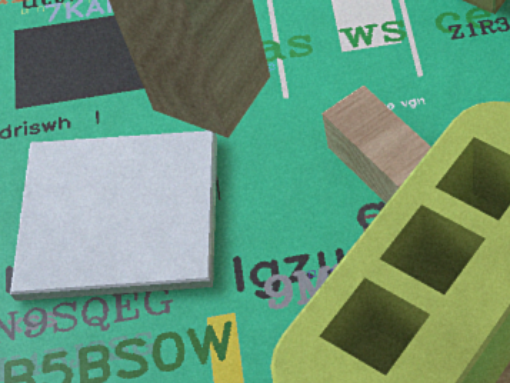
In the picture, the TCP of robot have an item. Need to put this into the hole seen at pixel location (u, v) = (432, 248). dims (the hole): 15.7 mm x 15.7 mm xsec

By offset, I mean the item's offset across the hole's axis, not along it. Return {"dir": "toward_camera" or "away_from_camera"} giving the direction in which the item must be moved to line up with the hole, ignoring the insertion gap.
{"dir": "toward_camera"}

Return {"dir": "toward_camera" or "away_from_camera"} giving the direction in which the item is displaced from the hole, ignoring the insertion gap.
{"dir": "away_from_camera"}

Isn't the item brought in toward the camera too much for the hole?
No

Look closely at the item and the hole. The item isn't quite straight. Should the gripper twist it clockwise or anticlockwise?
clockwise

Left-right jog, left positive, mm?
-35.2 mm

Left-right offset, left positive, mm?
35.2 mm

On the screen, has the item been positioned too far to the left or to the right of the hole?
It has been positioned too far to the left.
